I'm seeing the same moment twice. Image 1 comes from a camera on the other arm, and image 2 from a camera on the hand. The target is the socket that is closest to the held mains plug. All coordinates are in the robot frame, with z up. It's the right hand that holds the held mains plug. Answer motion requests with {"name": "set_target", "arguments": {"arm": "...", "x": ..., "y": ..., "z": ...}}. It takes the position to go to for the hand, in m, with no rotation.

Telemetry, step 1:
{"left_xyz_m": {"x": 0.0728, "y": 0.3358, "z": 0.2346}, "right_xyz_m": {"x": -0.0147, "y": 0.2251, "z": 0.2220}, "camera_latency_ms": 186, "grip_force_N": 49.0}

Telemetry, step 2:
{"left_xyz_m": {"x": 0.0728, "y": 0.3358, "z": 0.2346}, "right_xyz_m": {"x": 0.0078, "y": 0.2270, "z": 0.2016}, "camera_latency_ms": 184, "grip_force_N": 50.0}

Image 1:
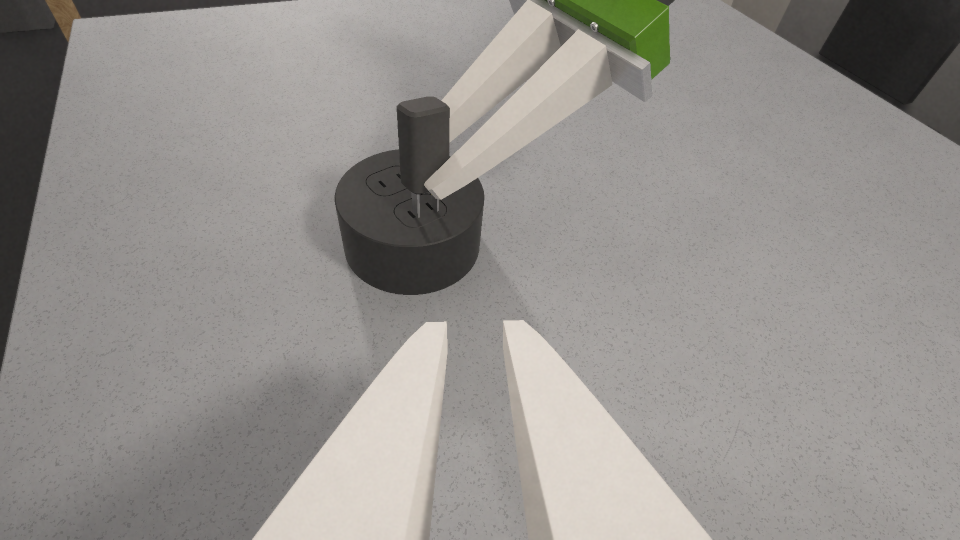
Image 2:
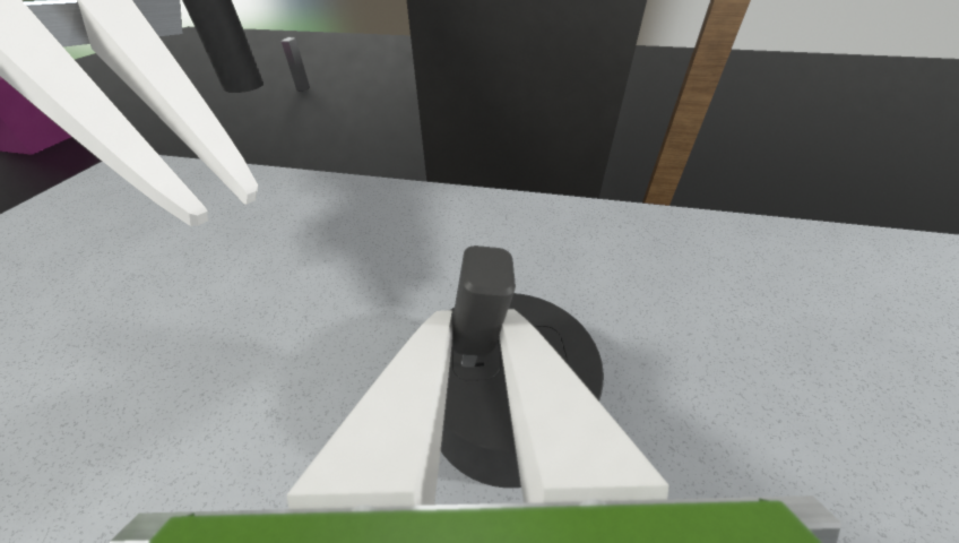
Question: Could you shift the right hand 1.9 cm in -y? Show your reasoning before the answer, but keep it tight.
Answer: Now at {"x": 0.0078, "y": 0.2270, "z": 0.2016}
Move by {"x": 0.0000, "y": -0.0190, "z": 0.0000}
x: 0.0078 + 0.0000 = 0.0078
y: 0.2270 - 0.0190 = 0.2080
z: 0.2016 + 0.0000 = 0.2016
Final answer: {"name": "set_target", "arguments": {"arm": "right", "x": 0.0078, "y": 0.2080, "z": 0.2016}}

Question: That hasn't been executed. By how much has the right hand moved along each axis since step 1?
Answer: {"x": 0.0225, "y": 0.0019, "z": -0.0204}

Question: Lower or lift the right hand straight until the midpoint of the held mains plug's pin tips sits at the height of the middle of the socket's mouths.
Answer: {"name": "set_target", "arguments": {"arm": "right", "x": 0.0078, "y": 0.2270, "z": 0.2005}}
